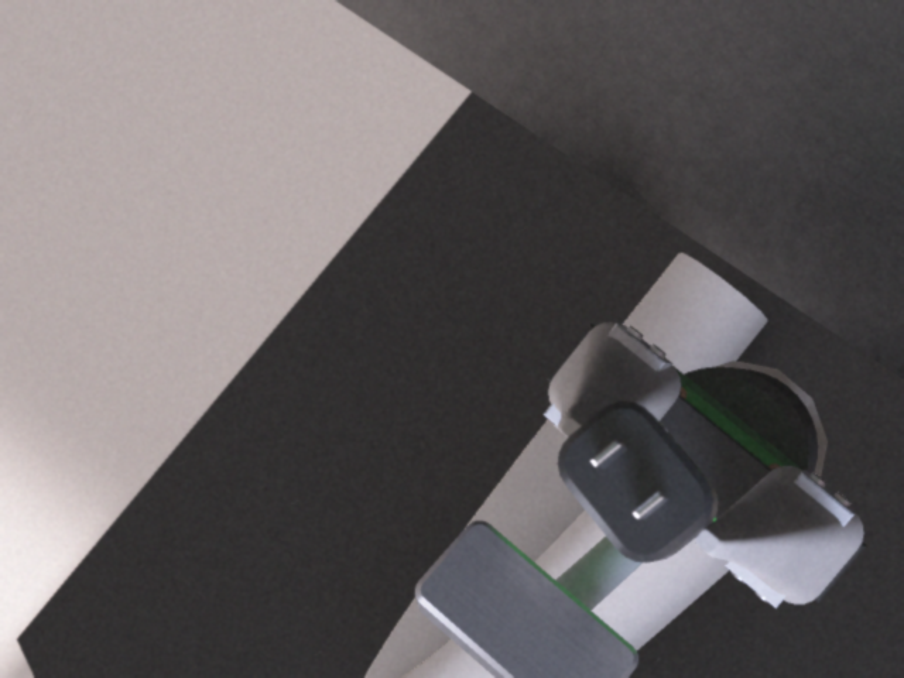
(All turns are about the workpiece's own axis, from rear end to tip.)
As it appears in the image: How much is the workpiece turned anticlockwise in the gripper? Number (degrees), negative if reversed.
-11

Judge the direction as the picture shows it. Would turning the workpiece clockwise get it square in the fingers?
No

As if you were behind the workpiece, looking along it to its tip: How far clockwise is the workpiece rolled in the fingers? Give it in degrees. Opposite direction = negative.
-11

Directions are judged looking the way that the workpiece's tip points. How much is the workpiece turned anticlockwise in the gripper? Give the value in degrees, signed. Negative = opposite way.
11
